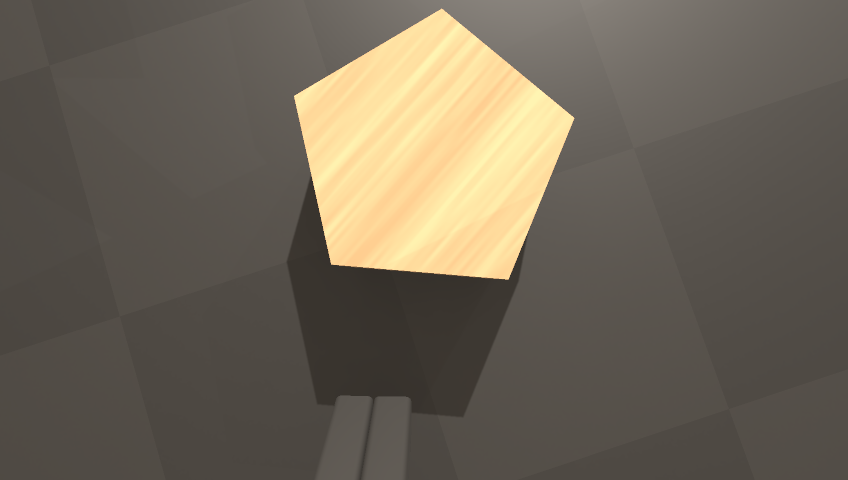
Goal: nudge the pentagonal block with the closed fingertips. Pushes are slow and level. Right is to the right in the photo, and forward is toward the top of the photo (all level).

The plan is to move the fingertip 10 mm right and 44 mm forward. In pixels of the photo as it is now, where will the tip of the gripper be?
[427, 183]

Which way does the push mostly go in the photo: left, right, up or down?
up

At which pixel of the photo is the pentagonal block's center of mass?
[429, 166]

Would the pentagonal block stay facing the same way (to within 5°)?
Yes

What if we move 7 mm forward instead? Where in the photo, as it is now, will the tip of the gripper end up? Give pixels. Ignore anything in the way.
[374, 378]

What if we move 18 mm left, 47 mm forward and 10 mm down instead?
[295, 177]
